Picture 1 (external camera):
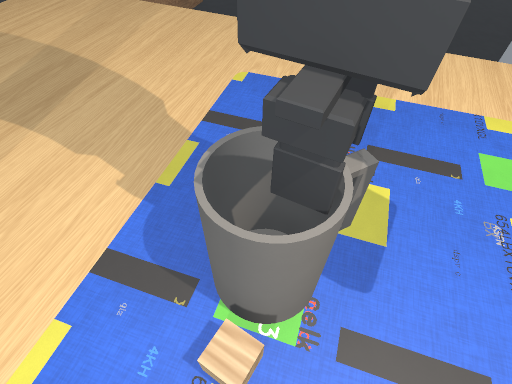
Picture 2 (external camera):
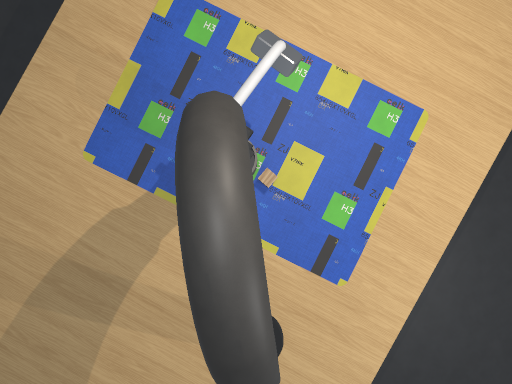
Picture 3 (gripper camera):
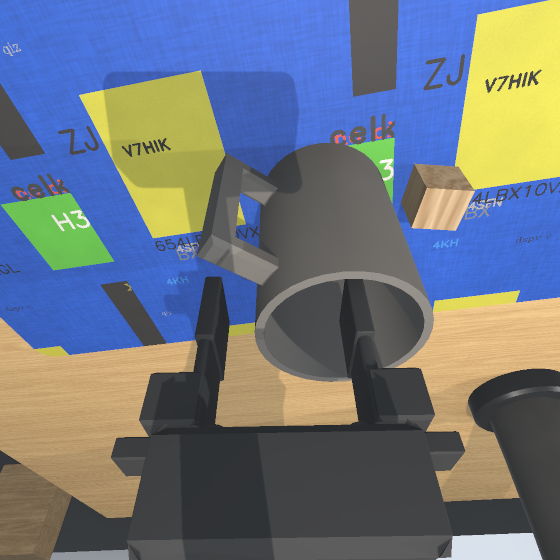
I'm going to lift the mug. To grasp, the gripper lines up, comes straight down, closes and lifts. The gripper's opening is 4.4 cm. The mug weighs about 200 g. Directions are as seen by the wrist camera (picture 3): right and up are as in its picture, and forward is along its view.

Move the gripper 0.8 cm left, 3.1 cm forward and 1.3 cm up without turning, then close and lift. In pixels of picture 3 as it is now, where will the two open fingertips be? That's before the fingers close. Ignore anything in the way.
(216, 268) and (312, 266)

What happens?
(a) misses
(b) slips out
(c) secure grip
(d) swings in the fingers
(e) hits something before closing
c

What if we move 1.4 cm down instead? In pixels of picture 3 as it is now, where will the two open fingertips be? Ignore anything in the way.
(226, 336) and (341, 334)

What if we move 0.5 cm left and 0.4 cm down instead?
(211, 310) and (327, 308)

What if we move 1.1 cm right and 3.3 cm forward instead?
(260, 297) and (354, 295)

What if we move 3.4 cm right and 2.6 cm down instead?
(316, 369) and (432, 366)

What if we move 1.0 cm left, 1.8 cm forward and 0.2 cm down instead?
(209, 302) and (311, 300)

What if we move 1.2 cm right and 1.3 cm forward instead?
(258, 299) and (365, 297)

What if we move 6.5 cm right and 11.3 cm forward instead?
(346, 291) and (411, 290)

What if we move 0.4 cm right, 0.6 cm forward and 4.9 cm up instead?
(237, 177) and (348, 175)
